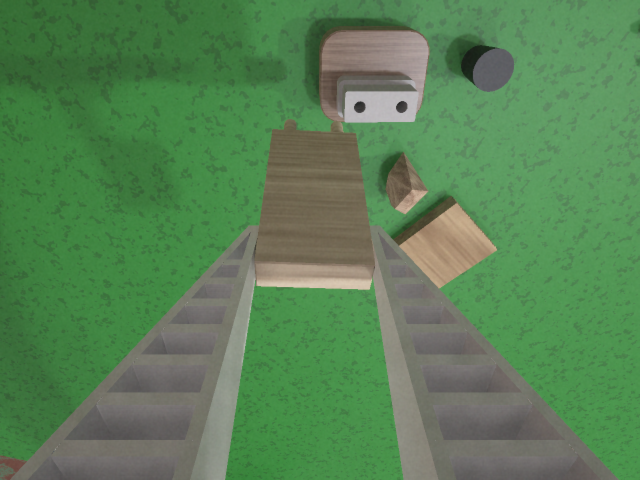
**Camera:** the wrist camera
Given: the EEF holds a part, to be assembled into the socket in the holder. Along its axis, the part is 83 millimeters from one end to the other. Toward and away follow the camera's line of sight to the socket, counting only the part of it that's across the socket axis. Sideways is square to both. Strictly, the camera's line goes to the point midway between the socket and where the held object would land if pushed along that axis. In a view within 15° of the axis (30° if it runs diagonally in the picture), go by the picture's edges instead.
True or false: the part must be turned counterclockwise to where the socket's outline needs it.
True
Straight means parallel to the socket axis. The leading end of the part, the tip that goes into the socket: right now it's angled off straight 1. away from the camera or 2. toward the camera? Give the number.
2
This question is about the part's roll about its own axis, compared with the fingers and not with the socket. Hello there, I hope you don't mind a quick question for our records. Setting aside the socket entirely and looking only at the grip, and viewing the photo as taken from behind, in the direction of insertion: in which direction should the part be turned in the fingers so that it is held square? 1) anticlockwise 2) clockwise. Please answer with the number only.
1
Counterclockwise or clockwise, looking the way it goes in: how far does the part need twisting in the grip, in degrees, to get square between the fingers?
counterclockwise, 3 degrees
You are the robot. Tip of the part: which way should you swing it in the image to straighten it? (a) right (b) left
b
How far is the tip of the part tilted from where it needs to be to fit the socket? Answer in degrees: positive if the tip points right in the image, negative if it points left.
+5°
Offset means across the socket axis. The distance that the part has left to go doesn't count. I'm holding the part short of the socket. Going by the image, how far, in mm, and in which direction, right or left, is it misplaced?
30.1 mm, left
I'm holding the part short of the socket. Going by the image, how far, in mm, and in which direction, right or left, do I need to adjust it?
30.1 mm, right
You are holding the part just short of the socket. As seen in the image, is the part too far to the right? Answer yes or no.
No
